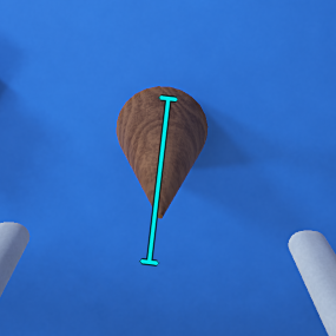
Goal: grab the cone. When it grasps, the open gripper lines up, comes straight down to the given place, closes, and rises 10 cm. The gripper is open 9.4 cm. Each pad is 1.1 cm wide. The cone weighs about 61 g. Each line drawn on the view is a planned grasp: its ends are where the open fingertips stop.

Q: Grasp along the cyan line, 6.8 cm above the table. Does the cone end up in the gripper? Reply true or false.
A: true
